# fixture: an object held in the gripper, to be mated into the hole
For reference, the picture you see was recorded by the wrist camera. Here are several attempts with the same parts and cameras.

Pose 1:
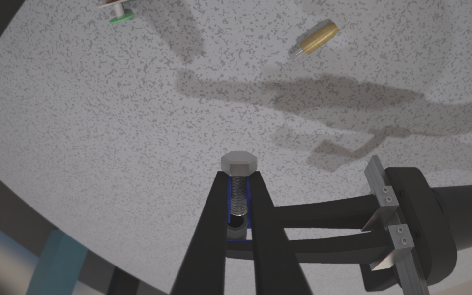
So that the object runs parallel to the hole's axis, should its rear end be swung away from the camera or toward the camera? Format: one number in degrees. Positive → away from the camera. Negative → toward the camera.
-25
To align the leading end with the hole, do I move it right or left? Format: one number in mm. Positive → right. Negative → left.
-1.8

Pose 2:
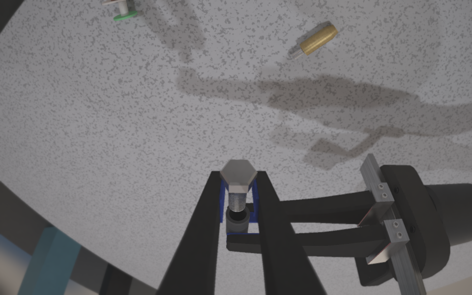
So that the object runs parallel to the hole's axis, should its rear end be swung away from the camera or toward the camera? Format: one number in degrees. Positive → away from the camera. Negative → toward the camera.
4
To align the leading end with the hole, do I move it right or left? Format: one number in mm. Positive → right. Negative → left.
0.8

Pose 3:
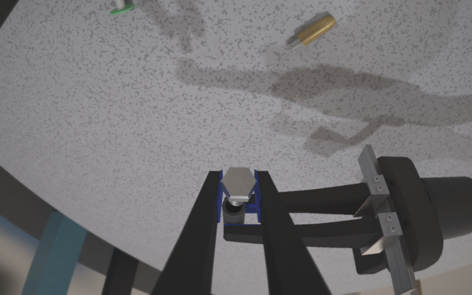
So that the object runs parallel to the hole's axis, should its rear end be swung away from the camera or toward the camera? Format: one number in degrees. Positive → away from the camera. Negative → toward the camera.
17
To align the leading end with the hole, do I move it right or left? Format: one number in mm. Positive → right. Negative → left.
-1.5

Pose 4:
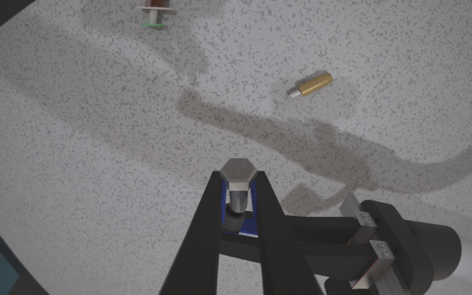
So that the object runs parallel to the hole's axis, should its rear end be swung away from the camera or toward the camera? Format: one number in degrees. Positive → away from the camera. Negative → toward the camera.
19
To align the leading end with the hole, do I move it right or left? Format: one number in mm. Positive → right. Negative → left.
-1.5

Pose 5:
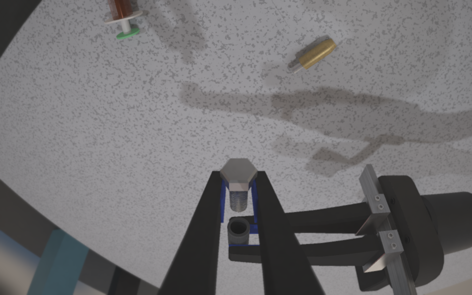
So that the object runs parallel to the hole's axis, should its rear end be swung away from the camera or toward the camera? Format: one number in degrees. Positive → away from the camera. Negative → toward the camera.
0
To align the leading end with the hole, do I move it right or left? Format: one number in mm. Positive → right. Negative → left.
0.1
